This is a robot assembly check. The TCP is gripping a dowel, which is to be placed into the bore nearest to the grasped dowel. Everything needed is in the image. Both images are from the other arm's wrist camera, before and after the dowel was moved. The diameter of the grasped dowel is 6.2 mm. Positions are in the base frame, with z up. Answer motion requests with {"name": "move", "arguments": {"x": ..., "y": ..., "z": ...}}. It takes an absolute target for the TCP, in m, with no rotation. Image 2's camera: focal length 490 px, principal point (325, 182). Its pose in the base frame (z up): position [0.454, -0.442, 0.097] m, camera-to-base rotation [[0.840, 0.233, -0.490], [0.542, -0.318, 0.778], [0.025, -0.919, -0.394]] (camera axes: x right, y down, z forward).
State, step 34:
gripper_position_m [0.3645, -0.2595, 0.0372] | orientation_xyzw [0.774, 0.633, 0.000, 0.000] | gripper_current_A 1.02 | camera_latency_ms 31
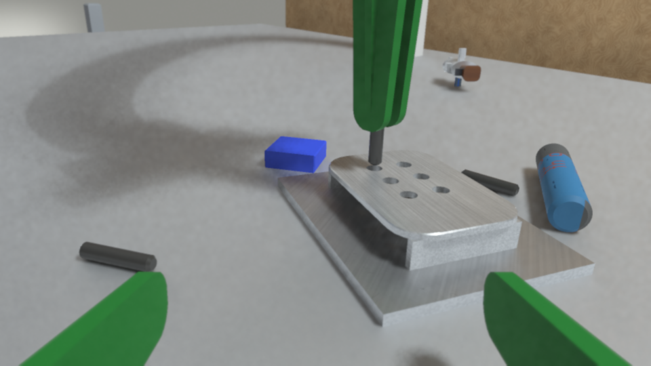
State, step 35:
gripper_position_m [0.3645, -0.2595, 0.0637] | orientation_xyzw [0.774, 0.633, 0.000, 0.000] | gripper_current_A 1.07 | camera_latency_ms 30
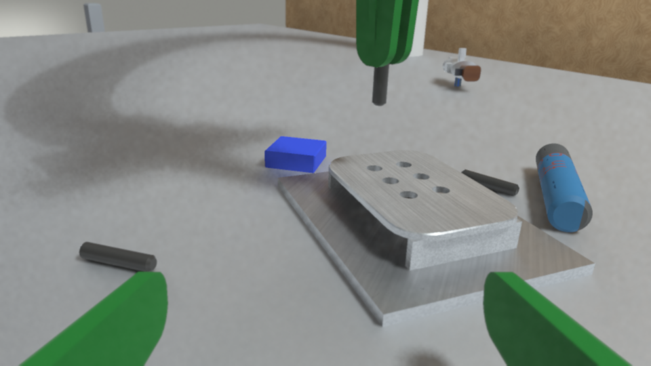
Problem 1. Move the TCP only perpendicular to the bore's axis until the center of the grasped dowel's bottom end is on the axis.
{"name": "move", "arguments": {"x": 0.3645, "y": -0.2596, "z": 0.0637}}
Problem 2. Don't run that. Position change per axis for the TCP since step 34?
[0.0000, 0.0000, 0.0265]
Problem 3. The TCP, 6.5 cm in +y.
{"name": "move", "arguments": {"x": 0.3645, "y": -0.1945, "z": 0.0637}}
